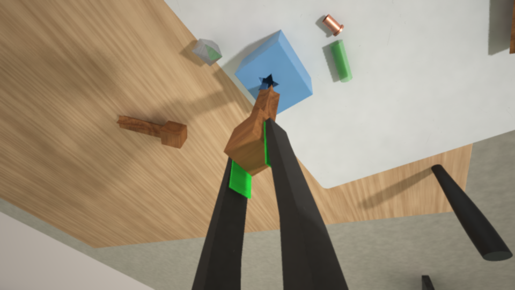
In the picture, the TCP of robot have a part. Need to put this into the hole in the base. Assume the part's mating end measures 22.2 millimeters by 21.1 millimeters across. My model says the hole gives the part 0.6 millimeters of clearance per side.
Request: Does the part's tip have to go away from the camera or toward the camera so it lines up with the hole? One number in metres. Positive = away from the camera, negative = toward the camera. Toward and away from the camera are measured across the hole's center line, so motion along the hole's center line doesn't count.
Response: -0.0046
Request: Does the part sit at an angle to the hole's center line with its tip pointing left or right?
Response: Right
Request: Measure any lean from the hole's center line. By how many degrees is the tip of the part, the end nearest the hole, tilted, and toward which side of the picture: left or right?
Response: 2° to the right
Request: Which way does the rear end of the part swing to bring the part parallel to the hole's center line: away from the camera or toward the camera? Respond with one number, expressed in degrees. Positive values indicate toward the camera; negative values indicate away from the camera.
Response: -4
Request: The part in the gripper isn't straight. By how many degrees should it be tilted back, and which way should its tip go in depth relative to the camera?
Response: 4°, tip toward the camera
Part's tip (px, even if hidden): (269, 94)
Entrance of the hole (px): (267, 84)
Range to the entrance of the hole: 24.9 cm
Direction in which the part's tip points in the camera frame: [0.16, -0.58, 0.80]
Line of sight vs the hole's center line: 25°
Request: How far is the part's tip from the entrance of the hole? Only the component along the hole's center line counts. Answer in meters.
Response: Hard to tell at this size: probably 0.0050 to 0.0310 m. A closer look would settle it.
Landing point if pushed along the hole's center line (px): (270, 88)
